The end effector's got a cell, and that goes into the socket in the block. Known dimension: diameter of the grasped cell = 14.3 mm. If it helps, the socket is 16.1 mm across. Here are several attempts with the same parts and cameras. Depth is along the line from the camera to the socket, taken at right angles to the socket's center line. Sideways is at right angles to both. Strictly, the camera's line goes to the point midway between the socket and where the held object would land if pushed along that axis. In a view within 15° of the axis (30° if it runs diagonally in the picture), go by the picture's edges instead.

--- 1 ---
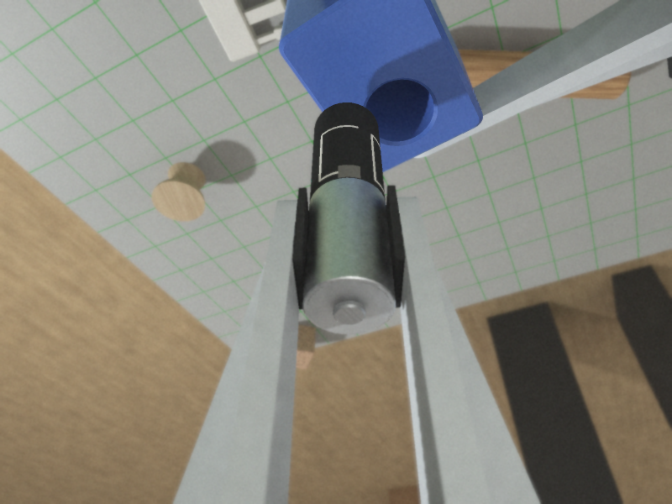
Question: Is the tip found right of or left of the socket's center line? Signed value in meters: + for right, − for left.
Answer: -0.0124
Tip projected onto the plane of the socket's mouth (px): (345, 113)
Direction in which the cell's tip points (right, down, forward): [0.00, -0.72, 0.69]

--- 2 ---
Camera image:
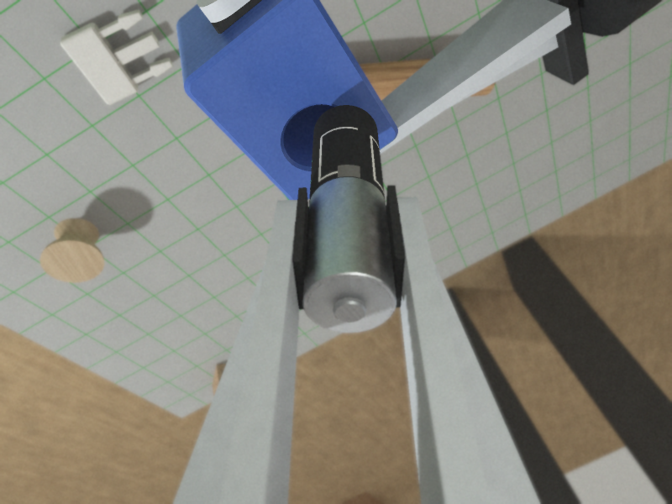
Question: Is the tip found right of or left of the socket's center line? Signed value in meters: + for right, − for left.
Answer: +0.0060
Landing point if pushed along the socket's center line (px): (341, 126)
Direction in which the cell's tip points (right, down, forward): [0.00, -0.70, 0.71]

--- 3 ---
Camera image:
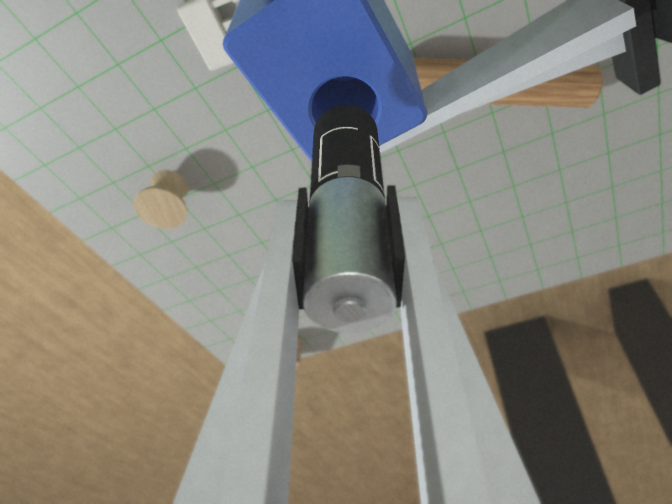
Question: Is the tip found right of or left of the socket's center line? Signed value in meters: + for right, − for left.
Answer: 0.0000
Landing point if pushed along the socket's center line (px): (345, 110)
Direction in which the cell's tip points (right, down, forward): [0.00, -0.70, 0.71]

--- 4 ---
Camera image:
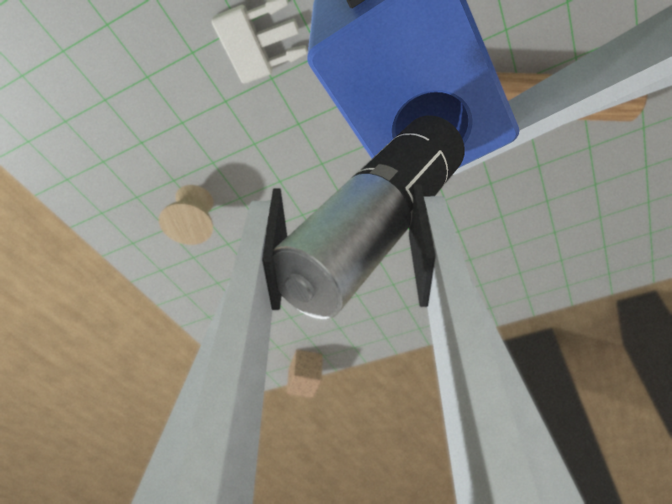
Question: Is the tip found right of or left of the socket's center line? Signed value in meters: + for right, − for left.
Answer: -0.0006
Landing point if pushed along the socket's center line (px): (431, 137)
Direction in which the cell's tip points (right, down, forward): [0.53, -0.57, 0.62]

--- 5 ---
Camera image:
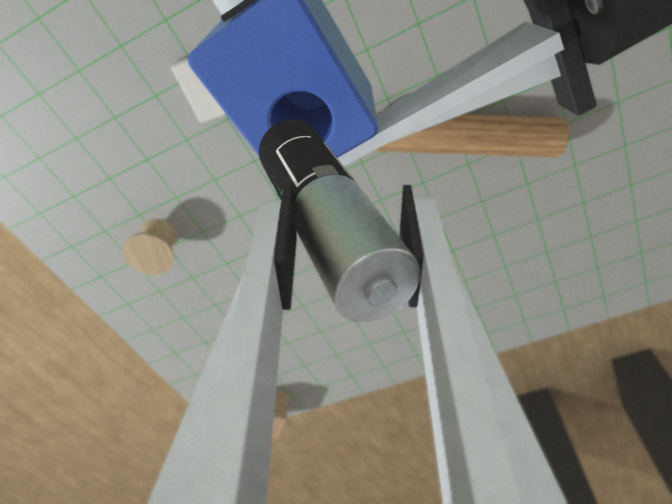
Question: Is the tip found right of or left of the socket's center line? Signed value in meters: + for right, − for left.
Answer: -0.0017
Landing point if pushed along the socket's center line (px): (295, 117)
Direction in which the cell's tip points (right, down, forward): [-0.34, -0.58, 0.74]

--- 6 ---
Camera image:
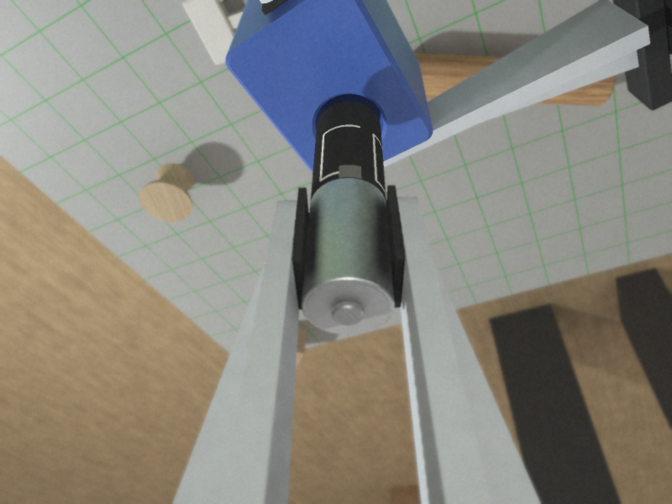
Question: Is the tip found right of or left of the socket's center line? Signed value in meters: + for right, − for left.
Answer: -0.0002
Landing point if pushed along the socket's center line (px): (348, 115)
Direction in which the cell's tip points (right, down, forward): [0.02, -0.73, 0.69]

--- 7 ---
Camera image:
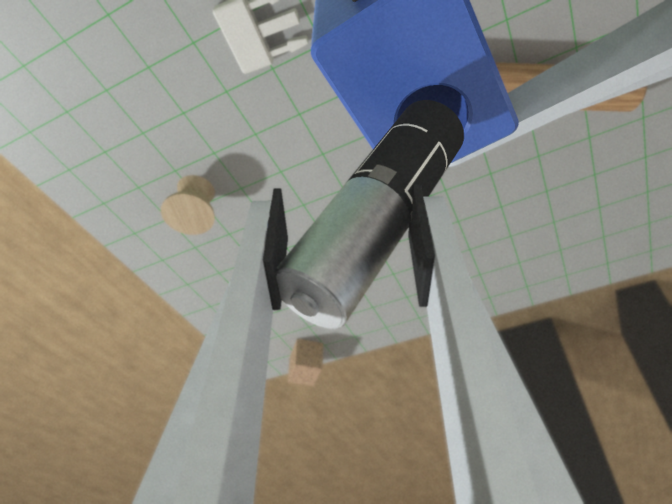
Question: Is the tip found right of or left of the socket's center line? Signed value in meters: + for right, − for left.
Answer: -0.0005
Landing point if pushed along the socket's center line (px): (428, 114)
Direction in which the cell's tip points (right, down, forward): [0.50, -0.69, 0.52]
